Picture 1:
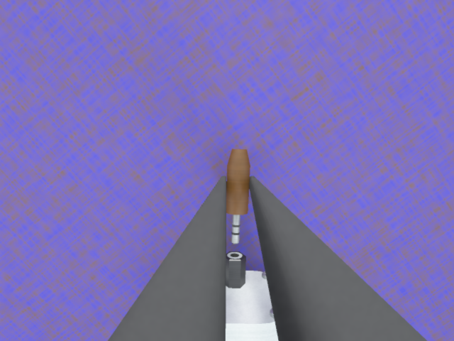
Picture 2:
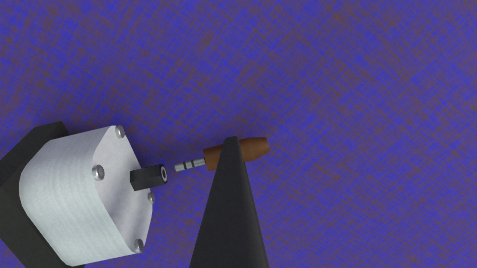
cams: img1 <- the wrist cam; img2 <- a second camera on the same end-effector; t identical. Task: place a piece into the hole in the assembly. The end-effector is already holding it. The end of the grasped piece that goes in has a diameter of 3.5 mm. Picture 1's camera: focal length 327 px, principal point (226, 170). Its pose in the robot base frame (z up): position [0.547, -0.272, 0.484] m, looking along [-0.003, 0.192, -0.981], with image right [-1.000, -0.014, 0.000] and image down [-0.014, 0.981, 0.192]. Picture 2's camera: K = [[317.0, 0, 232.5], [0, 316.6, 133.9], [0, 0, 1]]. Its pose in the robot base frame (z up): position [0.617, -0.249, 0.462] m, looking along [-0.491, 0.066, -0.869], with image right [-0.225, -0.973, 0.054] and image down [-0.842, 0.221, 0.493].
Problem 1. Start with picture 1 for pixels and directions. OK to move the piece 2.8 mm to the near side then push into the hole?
No. Tilt the piece's tail end 6° to the near side, pivoting on its tip. Then make that move, and slide it straight in.
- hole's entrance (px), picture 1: (234, 255)
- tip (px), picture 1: (235, 243)
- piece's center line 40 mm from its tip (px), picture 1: (239, 153)
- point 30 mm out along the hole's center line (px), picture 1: (236, 189)
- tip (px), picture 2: (174, 168)
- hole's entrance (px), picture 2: (163, 173)
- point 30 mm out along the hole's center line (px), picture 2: (231, 158)
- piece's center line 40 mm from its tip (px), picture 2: (263, 145)
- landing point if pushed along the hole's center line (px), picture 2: (164, 170)
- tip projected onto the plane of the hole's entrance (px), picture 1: (234, 252)
